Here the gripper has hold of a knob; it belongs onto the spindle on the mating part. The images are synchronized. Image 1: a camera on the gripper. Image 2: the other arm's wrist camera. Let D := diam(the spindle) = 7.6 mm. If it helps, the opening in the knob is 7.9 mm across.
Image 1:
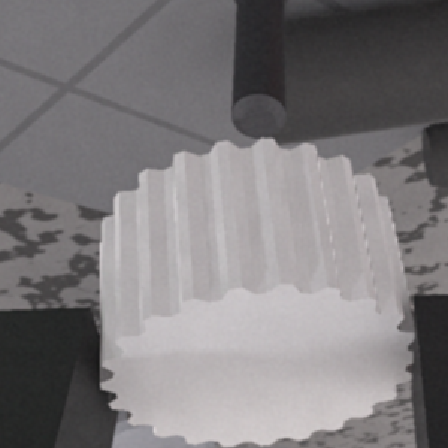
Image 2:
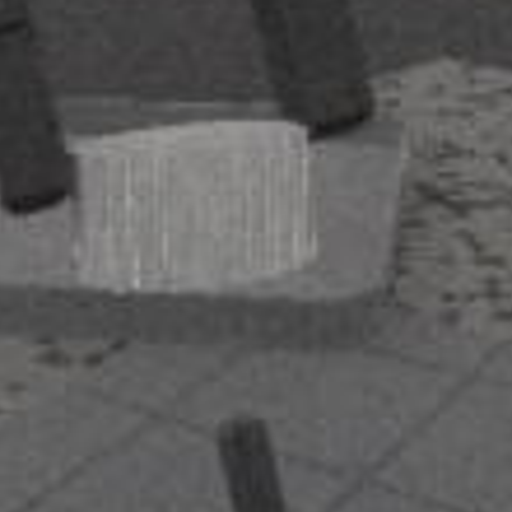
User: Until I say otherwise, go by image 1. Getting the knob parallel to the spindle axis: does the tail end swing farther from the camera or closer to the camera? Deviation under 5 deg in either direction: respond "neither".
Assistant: closer

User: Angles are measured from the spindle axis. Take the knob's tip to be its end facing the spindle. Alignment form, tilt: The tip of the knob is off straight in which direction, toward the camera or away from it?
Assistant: The tip is off straight by 8° toward the camera.

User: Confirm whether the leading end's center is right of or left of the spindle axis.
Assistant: left

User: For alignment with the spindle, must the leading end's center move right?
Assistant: yes

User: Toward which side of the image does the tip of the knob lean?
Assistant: Left

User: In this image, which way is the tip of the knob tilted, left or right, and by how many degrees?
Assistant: Left, 6 degrees

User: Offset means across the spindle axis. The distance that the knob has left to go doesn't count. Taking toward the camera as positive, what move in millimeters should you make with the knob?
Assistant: -0.6 mm

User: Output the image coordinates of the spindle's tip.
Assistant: (258, 122)

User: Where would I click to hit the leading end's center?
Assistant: (249, 240)

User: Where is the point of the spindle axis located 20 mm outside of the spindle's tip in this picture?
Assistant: (257, 222)

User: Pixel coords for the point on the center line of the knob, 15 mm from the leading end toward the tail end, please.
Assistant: (260, 347)

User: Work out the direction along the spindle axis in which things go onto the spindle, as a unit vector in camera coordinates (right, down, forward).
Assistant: [-0.04, -0.75, 0.66]

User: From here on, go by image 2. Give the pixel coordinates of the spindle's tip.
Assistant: (239, 420)

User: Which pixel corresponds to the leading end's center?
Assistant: (198, 263)

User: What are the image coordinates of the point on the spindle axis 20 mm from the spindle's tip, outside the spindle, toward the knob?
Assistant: (210, 288)

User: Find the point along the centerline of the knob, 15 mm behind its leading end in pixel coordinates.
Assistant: (187, 162)

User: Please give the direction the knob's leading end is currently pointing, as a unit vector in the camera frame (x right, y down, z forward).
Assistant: [0.08, 0.96, 0.26]

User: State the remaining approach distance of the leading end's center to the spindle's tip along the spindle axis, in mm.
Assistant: 23.9 mm

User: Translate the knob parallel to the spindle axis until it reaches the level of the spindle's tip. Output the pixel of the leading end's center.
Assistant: (233, 421)

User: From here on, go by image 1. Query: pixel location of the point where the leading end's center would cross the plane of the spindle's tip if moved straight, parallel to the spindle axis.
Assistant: (251, 119)
